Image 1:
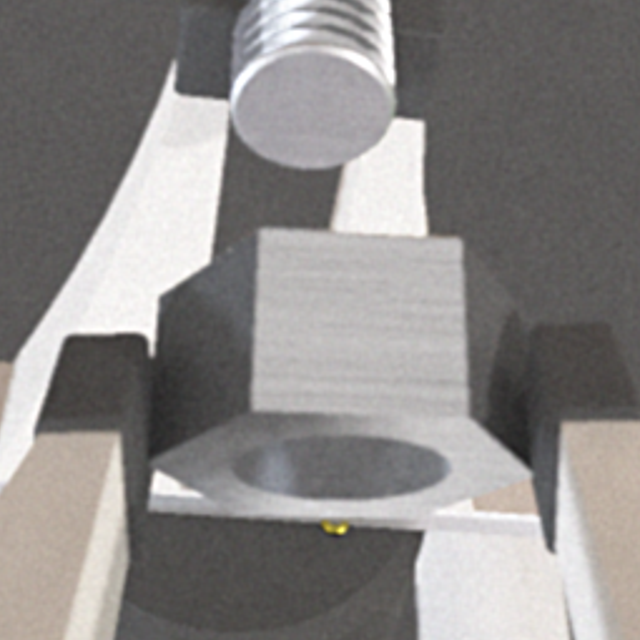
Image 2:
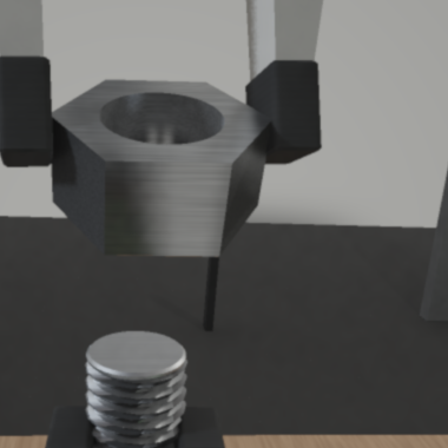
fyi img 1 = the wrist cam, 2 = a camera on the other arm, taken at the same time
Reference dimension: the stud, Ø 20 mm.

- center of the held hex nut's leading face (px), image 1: [343, 300]
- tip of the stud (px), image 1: [312, 111]
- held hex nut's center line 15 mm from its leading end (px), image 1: [341, 449]
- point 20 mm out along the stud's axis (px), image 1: [310, 237]
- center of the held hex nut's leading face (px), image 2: [156, 205]
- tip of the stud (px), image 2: [136, 350]
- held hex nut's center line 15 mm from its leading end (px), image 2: [161, 127]
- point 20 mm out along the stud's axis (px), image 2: [137, 251]
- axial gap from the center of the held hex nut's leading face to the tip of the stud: 28.6 mm
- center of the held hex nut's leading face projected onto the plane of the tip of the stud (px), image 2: [153, 349]
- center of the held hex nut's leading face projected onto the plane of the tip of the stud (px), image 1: [341, 112]

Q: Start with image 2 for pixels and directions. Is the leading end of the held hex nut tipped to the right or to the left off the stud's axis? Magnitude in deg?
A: left, 2°

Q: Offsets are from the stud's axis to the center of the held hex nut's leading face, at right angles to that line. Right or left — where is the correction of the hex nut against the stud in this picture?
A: Left

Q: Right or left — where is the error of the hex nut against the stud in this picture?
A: Right

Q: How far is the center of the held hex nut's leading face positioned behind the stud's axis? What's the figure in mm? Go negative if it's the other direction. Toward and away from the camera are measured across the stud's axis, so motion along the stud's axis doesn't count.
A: +0.5

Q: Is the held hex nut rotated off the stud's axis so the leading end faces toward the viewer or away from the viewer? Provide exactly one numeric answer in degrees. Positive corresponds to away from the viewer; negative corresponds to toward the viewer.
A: +18

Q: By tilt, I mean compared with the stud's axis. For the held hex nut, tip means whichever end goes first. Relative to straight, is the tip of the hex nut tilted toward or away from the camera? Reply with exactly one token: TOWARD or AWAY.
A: AWAY
